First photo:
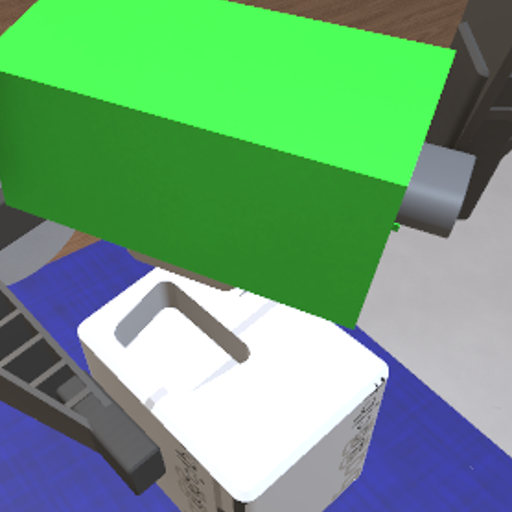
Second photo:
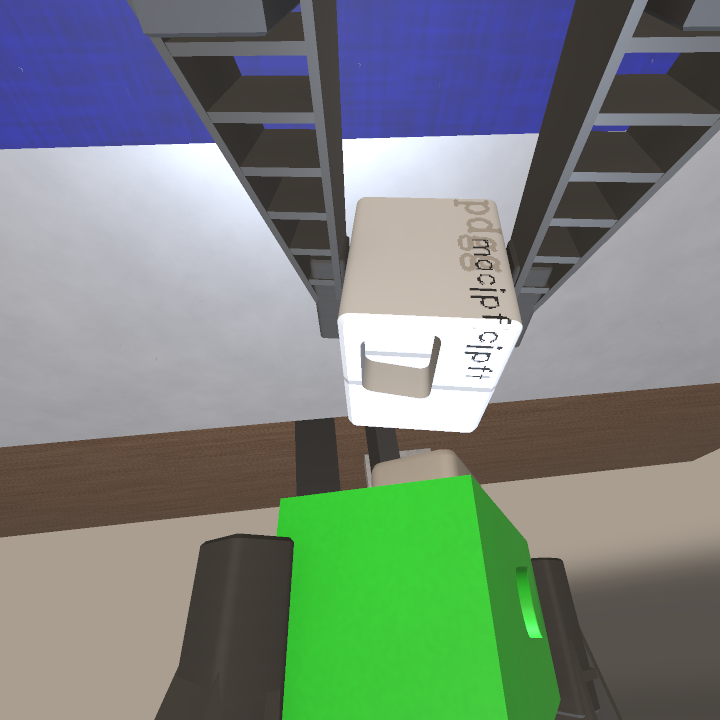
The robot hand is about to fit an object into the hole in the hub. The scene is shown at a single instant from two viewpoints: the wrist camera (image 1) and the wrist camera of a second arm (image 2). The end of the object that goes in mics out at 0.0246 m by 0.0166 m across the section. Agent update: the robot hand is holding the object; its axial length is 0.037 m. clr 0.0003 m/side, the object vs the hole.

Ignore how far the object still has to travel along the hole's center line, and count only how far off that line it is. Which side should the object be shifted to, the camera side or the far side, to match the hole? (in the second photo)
The camera side, 1 mm.

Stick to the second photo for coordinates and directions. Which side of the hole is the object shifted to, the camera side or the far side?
The far side, 1 mm.

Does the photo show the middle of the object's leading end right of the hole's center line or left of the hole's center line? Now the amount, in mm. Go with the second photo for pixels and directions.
Right, 6 mm

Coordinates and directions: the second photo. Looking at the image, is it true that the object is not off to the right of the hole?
No

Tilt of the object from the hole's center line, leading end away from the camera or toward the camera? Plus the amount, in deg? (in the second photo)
Toward, 4°

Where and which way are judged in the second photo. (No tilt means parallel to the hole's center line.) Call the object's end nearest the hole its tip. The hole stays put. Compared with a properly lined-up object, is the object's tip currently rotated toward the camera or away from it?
The tip is rotated 4° toward the camera.

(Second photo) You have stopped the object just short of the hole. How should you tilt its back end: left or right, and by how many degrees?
Left, 4°

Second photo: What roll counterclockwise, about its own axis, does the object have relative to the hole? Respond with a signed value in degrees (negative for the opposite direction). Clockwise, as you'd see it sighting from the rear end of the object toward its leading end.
24
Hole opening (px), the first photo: (176, 338)
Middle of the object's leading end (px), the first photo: (196, 241)
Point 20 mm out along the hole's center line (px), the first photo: (166, 274)
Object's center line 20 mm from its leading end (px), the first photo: (202, 152)
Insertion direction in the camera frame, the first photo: [0.16, 0.64, 0.75]
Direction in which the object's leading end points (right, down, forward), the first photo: [0.06, 0.65, 0.76]
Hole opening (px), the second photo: (397, 368)
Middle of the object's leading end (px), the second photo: (427, 472)
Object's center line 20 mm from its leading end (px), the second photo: (437, 591)
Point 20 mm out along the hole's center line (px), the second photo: (395, 449)
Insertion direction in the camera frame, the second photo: [0.09, -0.80, 0.59]
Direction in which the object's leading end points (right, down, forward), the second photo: [0.00, -0.84, 0.55]
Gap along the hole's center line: 24 mm
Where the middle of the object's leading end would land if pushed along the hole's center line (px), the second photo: (425, 372)
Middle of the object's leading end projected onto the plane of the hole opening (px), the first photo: (204, 321)

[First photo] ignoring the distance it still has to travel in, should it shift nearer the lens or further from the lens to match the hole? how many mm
nearer the lens, 3 mm

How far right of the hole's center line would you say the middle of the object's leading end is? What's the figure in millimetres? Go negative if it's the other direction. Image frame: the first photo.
6

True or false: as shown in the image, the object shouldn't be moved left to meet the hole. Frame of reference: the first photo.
False

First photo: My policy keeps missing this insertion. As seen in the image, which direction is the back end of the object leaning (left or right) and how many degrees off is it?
Right, 6 degrees

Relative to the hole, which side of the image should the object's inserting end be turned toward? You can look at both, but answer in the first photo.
Right
